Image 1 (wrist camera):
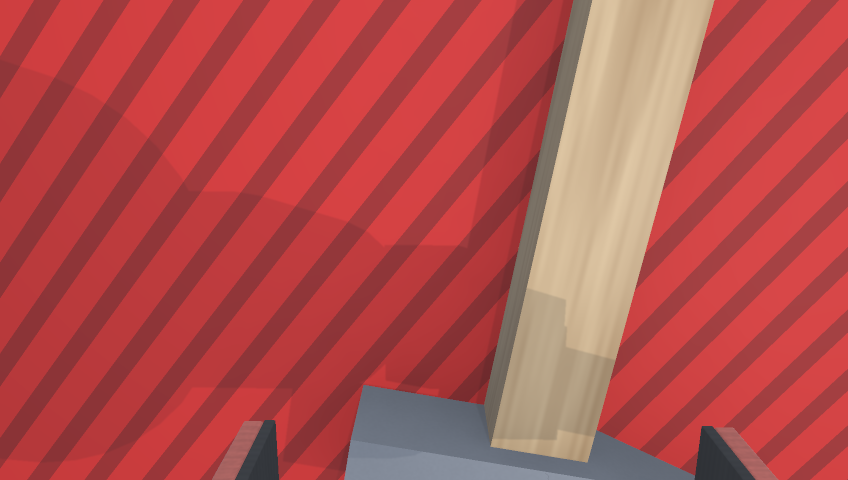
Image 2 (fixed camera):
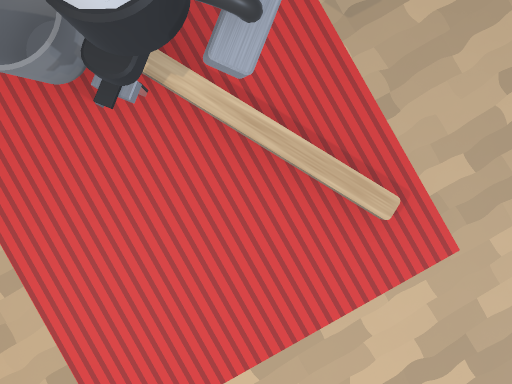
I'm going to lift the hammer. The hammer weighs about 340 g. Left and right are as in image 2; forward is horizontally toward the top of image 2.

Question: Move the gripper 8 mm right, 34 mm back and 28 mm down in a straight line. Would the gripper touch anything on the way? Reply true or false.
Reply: false
